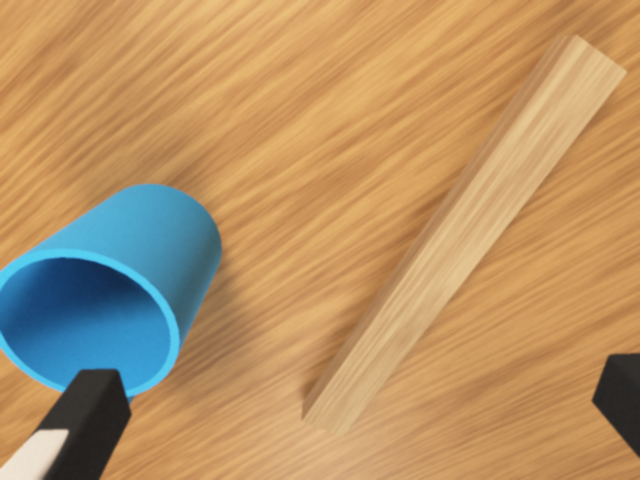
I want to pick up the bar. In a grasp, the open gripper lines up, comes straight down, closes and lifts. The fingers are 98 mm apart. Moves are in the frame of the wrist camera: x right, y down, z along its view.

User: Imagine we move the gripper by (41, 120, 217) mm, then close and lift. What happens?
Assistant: The fingers miss it, and close on air.

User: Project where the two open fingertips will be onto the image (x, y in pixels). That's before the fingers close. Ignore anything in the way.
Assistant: (322, 437) and (448, 432)

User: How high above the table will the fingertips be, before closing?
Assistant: 8 mm

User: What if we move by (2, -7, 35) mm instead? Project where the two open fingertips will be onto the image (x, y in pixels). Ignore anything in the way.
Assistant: (192, 322) and (519, 313)
